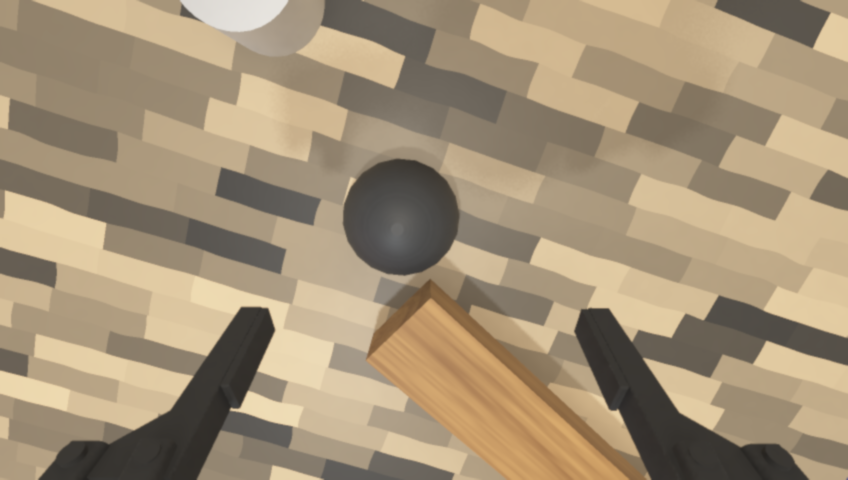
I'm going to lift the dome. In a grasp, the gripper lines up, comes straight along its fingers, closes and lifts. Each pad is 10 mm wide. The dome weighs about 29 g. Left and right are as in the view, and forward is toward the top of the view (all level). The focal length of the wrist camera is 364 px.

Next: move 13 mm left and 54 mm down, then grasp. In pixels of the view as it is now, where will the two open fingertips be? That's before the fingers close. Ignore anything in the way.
[292, 266] and [500, 267]

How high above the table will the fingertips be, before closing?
20 mm

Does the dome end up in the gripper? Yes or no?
No

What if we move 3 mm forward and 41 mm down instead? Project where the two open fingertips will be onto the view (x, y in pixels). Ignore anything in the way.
[311, 267] and [536, 267]

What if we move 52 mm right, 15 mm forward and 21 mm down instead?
[438, 254] and [702, 255]

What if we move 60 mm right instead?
[468, 318] and [773, 319]

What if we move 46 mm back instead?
[286, 443] and [563, 445]

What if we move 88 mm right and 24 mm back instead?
[550, 388] and [840, 389]

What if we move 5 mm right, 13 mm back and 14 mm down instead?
[305, 335] and [570, 336]

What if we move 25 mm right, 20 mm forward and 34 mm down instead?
[368, 231] and [611, 231]
